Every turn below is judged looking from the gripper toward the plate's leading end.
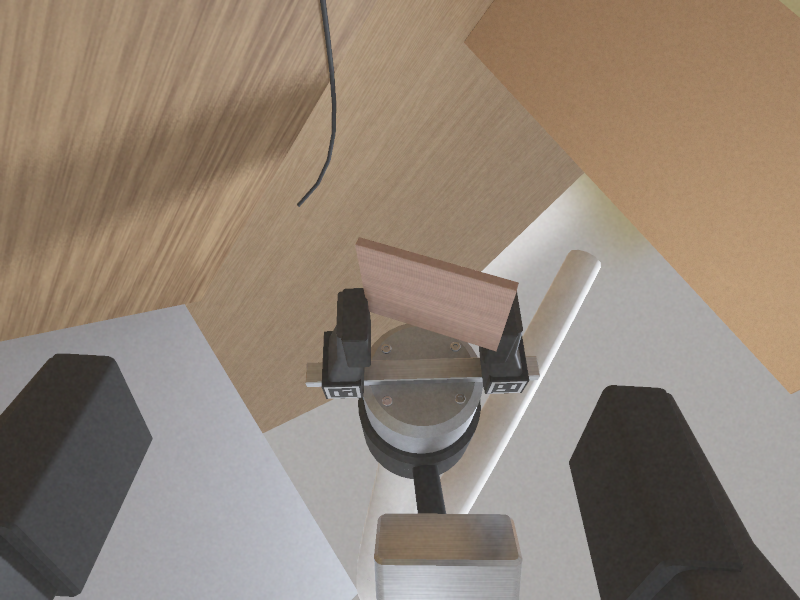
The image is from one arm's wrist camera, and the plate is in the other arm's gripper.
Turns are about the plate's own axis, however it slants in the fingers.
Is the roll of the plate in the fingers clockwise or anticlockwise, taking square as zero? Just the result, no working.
anticlockwise
